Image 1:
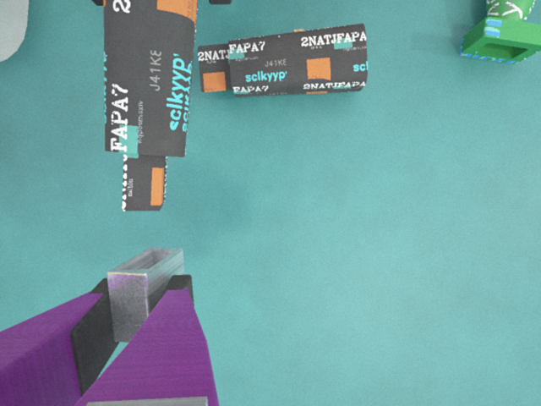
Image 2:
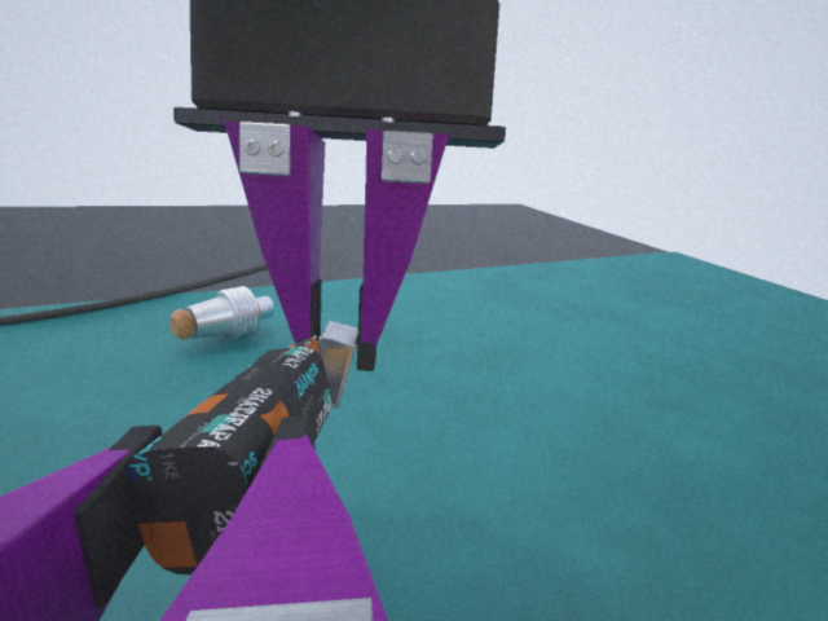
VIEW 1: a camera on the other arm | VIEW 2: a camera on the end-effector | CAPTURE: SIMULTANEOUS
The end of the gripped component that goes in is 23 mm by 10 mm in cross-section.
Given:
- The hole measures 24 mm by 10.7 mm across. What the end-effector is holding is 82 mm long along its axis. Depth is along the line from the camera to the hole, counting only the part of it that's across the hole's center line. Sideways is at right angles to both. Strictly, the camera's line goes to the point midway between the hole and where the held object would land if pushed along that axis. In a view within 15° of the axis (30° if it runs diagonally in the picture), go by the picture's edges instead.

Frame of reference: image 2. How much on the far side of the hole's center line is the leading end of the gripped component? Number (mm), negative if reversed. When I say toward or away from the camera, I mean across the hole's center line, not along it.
-7.4
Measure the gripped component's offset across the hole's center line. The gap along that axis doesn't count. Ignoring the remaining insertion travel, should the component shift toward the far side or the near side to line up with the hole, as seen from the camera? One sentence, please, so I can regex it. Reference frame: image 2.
It should shift toward the far side.
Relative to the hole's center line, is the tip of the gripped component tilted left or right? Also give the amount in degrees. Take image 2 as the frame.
5° right
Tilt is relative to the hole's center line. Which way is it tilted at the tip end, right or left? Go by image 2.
right
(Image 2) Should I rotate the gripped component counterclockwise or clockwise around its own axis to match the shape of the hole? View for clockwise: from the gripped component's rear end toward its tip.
Clockwise
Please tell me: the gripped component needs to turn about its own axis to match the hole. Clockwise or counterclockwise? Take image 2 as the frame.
Clockwise
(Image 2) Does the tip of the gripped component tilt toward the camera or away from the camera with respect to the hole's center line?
Toward
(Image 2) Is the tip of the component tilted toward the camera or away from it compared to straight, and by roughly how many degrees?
Toward the camera, 4°
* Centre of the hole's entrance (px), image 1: (148, 258)
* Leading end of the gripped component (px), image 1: (146, 205)
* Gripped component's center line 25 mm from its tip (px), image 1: (149, 124)
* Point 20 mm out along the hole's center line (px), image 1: (143, 202)
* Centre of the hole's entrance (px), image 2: (329, 373)
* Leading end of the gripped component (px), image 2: (309, 367)
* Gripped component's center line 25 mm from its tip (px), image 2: (285, 397)
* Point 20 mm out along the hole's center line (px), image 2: (321, 393)
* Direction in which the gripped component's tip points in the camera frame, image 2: [0.10, -0.26, 0.96]
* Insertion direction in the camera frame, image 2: [-0.01, -0.23, 0.97]
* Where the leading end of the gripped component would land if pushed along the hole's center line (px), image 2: (319, 349)
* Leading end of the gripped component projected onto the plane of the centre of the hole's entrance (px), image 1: (151, 268)
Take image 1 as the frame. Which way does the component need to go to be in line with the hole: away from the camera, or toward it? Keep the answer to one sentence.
It needs to go away from the camera.
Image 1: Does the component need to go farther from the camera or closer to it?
Farther from the camera, by 10.5 mm.
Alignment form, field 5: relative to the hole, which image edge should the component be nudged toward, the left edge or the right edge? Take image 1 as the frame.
Left edge
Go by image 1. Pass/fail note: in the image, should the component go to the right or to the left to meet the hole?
To the left
